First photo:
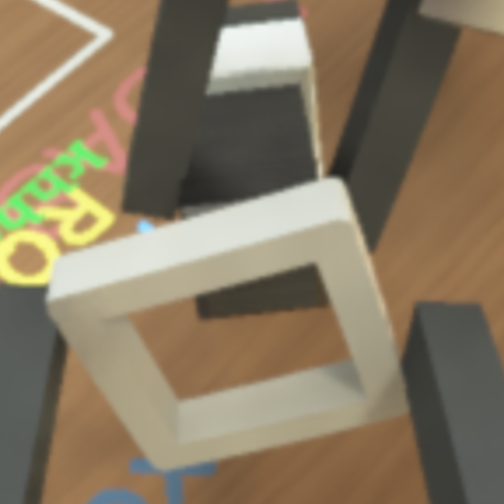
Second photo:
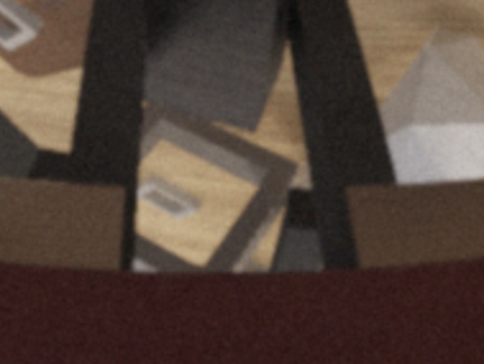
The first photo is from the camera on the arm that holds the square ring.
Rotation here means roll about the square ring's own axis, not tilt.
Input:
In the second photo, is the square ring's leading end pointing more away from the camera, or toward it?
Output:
Toward
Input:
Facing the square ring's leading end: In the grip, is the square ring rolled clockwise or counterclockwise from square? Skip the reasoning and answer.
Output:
Clockwise
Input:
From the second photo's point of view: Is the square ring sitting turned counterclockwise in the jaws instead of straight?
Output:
No
